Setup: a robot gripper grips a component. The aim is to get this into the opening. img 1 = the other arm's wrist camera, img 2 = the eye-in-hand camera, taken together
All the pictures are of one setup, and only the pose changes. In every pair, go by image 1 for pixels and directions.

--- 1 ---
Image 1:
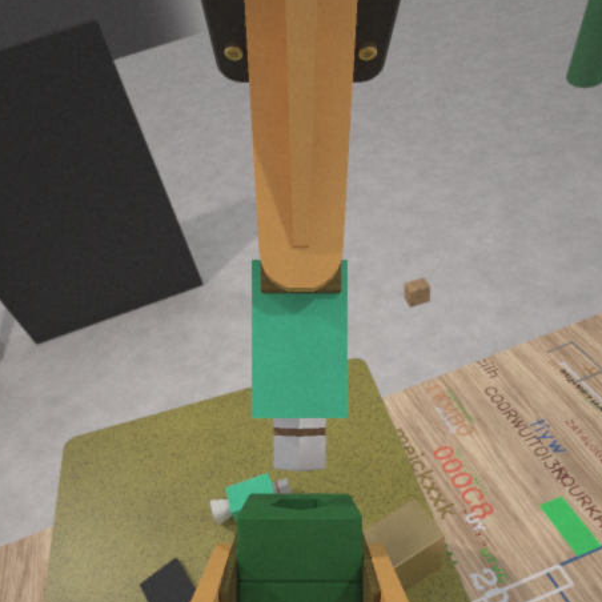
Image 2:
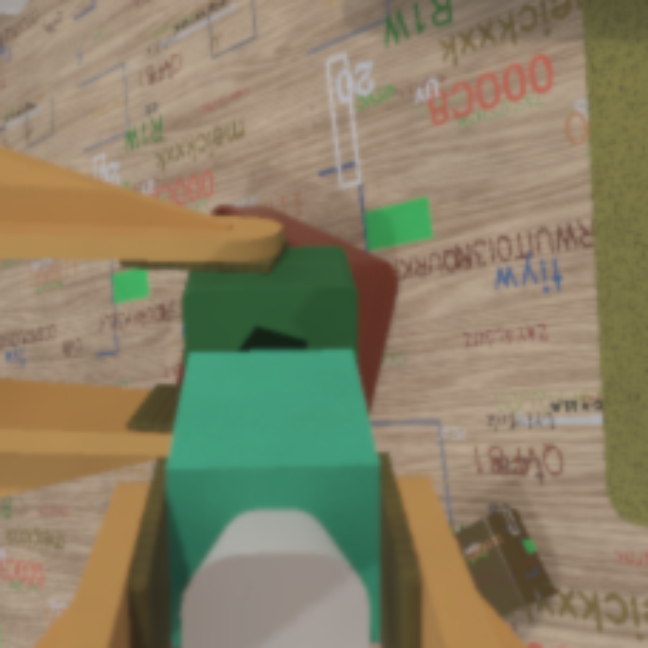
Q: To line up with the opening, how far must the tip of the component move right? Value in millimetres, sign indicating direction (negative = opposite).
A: 0.0
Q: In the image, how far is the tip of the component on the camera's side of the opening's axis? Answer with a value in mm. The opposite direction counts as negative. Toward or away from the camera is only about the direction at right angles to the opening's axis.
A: 0.0
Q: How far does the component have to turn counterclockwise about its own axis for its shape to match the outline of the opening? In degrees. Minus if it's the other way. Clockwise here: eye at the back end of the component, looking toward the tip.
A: 0
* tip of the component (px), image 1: (299, 467)
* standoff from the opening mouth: 8.0 mm

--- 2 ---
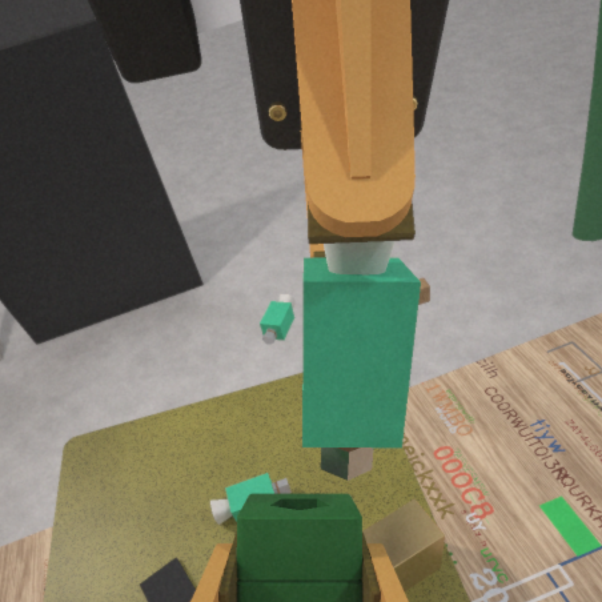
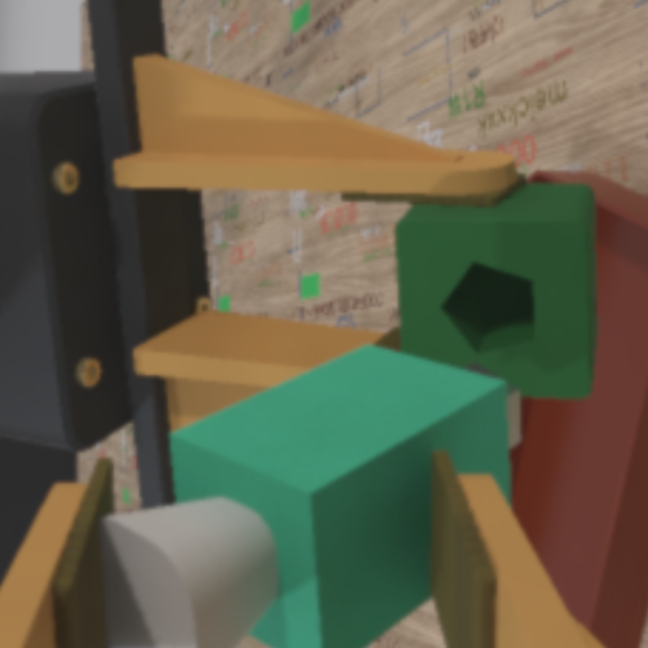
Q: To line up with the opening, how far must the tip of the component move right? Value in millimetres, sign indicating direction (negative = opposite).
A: -10.4
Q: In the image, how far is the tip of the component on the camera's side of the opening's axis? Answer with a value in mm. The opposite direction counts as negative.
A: -0.9
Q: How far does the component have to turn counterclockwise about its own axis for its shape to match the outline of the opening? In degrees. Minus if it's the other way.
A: 0
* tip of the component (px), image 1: (345, 465)
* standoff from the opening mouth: 8.5 mm

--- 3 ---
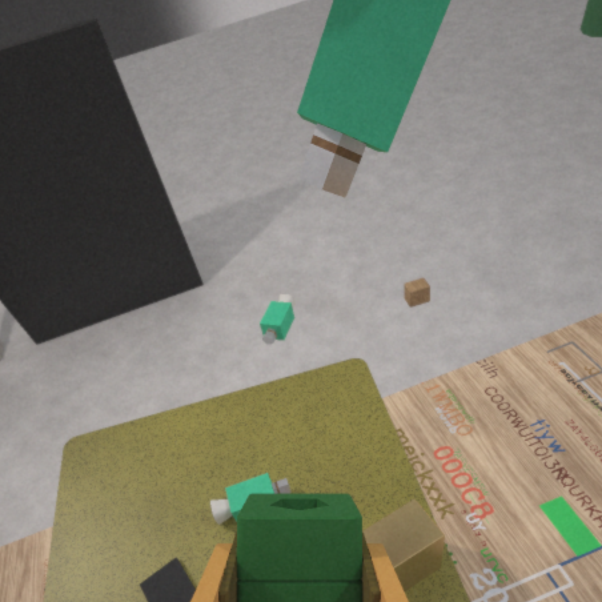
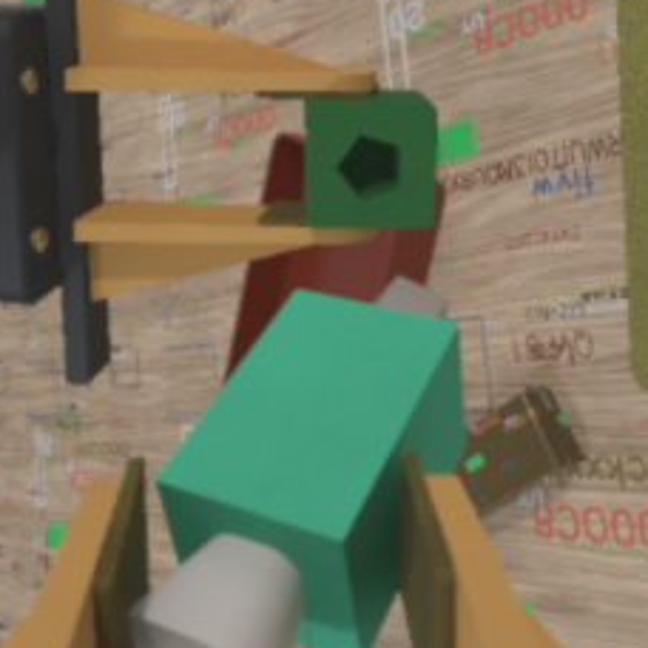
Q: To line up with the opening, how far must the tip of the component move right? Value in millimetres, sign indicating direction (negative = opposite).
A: -5.2
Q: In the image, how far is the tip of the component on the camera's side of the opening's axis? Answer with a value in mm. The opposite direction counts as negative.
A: -0.9
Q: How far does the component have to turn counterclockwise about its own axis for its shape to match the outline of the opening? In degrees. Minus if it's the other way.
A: -2
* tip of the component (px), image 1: (322, 187)
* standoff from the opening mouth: 72.1 mm

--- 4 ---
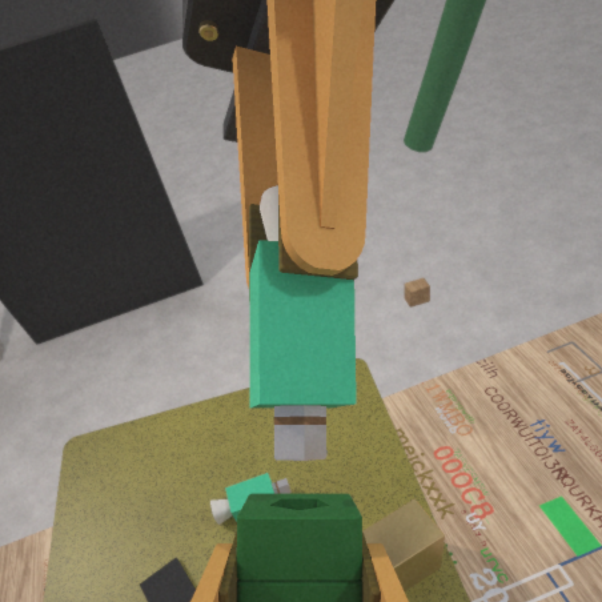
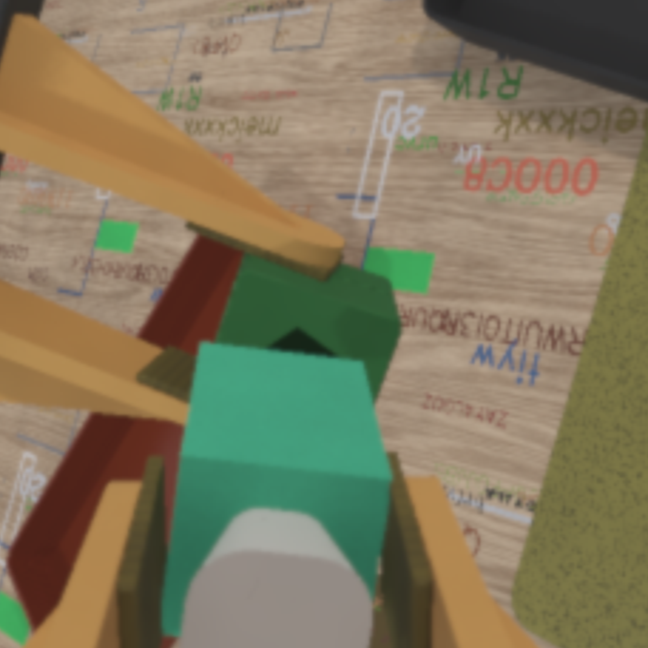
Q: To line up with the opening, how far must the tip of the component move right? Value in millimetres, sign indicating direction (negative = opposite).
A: 0.1
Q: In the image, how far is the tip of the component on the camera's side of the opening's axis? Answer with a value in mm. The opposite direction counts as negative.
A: 3.7
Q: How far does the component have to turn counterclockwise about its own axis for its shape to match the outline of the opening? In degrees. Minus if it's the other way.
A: -11
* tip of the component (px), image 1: (299, 459)
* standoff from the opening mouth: 10.5 mm
